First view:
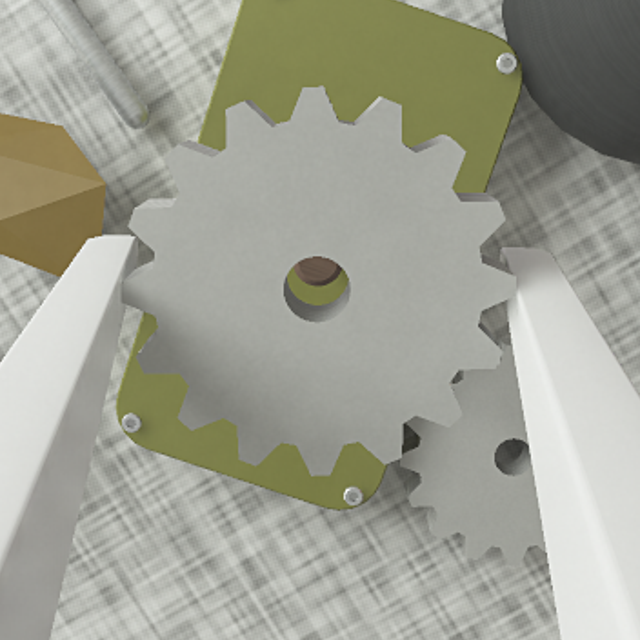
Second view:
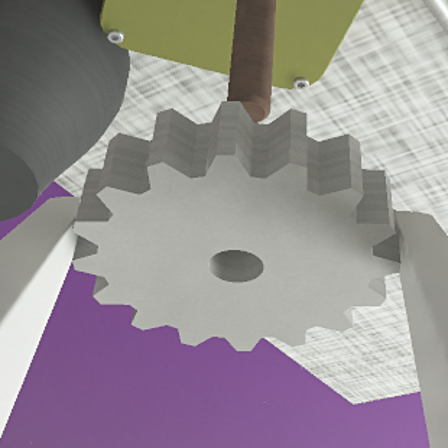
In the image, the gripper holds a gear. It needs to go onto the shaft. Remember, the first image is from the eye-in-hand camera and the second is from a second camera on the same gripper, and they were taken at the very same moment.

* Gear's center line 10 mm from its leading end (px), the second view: (236, 259)
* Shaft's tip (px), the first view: (317, 261)
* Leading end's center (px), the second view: (240, 213)
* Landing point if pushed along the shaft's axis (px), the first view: (318, 261)
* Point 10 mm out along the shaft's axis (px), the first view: (317, 266)
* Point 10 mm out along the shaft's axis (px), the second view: (245, 152)
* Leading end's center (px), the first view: (318, 274)
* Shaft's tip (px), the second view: (248, 113)
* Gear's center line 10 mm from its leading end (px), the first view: (317, 287)
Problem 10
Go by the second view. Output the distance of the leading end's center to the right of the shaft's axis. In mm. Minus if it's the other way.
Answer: 0
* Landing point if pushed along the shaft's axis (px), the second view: (247, 113)
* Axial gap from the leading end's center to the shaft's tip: 24 mm
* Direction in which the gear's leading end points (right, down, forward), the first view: [0.03, -0.22, 0.98]
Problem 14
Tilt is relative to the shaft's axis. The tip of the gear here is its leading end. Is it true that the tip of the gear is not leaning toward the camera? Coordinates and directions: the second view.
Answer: Yes
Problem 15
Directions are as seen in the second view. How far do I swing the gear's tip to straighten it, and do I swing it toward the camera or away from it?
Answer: 4.9°, toward the camera
